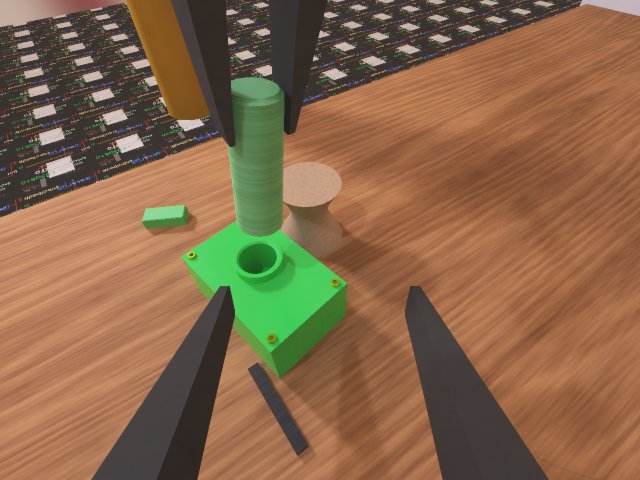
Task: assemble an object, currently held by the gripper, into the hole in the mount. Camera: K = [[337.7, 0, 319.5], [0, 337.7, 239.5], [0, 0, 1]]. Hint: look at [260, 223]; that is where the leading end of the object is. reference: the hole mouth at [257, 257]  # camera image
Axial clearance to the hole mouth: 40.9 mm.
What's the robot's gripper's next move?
Tilt the object's top 7.6° left, pivoting on its bottom. Move the object 6.5 mm left and 10.7 mm away from the camera. Then slide it straight in.

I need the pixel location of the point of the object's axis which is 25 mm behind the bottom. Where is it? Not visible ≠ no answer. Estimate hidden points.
[258, 186]

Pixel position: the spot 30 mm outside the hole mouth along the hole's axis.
[249, 226]

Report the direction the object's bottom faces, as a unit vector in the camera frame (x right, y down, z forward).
[-0.09, 0.70, 0.71]

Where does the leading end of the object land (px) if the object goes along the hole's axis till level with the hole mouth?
[270, 266]
